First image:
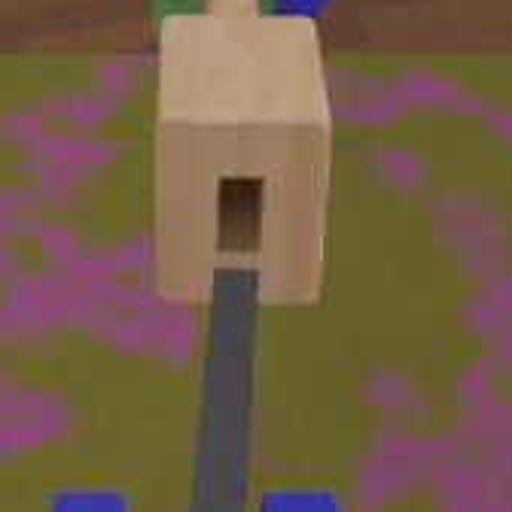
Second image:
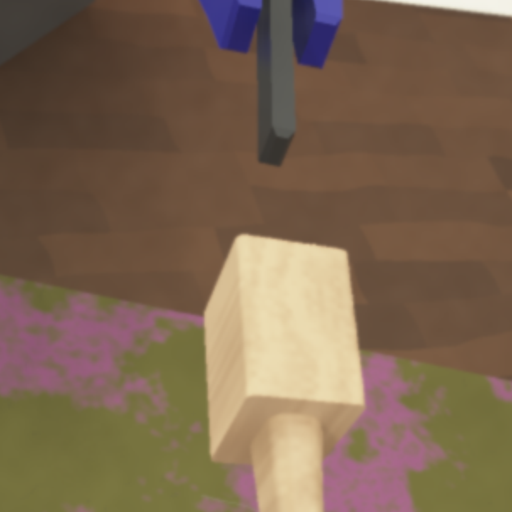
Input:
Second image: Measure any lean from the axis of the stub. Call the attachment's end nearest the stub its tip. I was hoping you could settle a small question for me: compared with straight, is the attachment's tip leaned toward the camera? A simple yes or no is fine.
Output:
Yes
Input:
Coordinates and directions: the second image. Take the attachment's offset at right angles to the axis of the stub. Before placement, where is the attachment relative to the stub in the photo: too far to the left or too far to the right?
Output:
It's too far to the left.
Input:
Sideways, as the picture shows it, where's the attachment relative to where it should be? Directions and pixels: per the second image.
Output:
Too far left
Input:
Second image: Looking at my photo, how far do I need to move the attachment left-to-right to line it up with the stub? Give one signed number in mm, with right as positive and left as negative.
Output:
+0.9 mm
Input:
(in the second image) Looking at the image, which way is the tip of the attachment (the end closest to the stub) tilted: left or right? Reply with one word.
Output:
left
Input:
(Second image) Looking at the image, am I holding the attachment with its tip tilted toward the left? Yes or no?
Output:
Yes
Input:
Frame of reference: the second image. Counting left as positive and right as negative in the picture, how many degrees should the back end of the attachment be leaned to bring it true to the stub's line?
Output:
3°
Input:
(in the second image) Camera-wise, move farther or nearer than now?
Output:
Nearer
